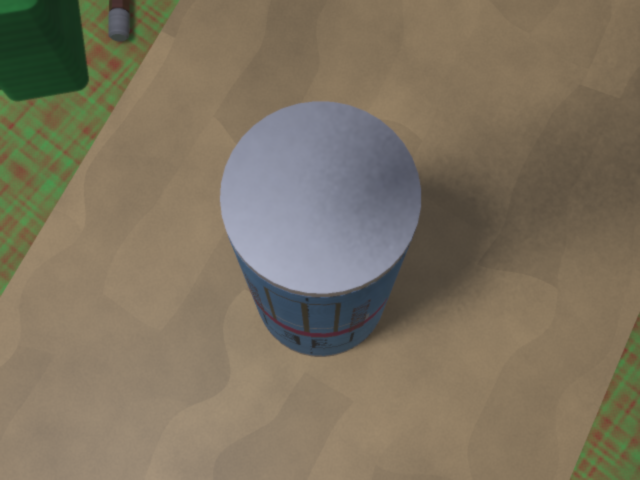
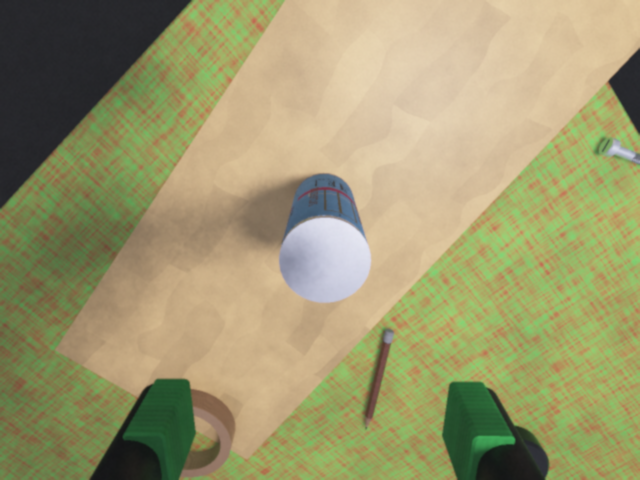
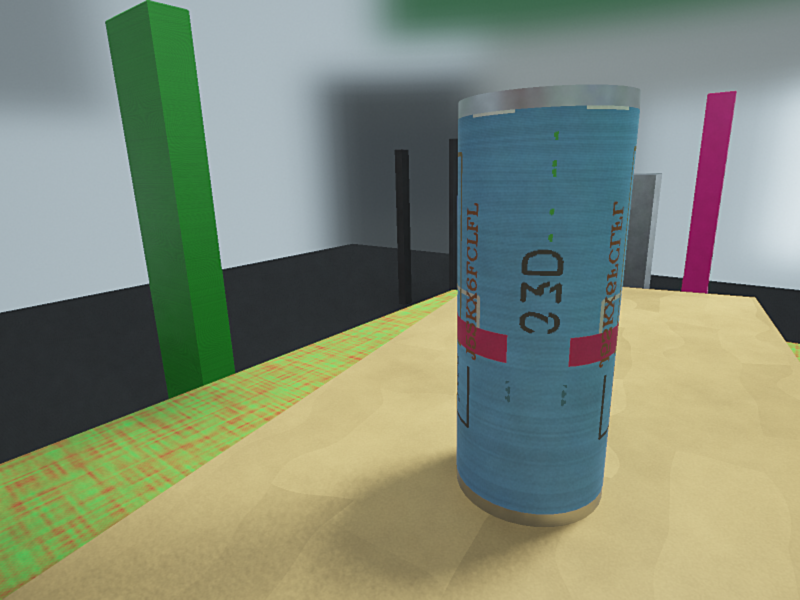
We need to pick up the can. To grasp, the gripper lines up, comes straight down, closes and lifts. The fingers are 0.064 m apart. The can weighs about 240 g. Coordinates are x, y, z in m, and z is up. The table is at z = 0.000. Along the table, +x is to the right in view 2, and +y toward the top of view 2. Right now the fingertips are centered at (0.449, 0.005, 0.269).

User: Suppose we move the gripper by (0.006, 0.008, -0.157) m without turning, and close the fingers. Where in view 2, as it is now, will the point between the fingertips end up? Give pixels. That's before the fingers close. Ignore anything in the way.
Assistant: (330, 210)

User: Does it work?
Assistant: No

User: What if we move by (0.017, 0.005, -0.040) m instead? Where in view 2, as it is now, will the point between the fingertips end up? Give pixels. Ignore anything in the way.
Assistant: (370, 312)

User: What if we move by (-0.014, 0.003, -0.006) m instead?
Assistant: (268, 380)
